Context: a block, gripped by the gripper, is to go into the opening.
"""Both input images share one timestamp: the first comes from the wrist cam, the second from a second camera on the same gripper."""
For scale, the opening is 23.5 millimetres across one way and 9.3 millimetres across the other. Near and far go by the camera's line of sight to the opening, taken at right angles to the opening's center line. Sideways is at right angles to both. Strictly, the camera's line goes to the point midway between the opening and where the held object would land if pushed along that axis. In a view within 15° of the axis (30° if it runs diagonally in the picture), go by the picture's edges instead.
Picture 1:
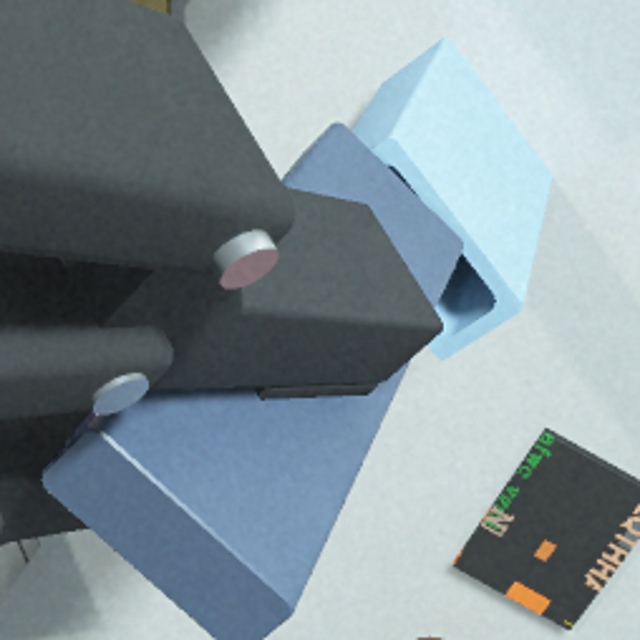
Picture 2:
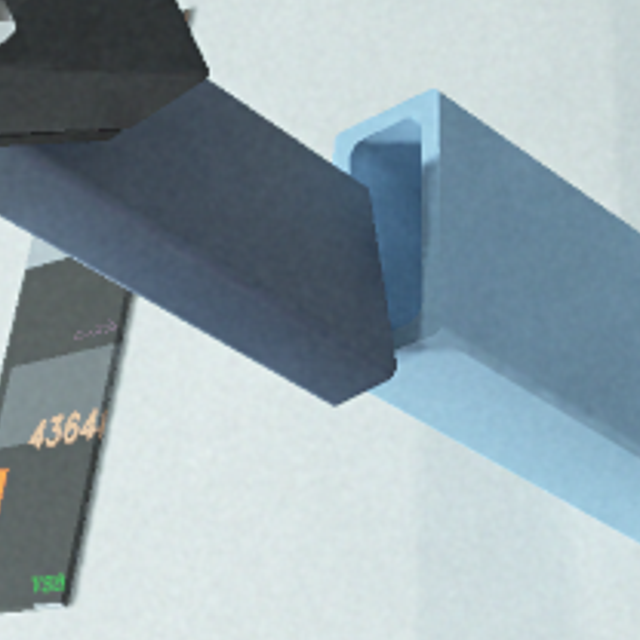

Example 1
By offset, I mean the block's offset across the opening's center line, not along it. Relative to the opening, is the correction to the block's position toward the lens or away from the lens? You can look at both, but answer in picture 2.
Away from the lens
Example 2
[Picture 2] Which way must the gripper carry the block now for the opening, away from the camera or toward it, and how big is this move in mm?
Away from the camera, 4.6 mm.
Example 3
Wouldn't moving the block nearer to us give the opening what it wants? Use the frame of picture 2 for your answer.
No
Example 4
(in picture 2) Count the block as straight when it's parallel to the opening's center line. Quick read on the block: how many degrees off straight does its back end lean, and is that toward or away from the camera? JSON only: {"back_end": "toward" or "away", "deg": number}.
{"back_end": "toward", "deg": 3}
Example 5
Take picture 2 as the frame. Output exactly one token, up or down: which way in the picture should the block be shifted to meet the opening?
up
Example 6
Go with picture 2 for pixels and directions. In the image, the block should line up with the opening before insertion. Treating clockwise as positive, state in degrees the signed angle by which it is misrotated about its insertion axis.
-9°
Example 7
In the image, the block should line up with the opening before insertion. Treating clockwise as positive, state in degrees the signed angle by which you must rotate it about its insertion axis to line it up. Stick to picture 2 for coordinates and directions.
+9°
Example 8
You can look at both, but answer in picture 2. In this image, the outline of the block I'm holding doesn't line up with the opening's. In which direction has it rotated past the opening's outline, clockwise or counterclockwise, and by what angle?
Counterclockwise, 9°.
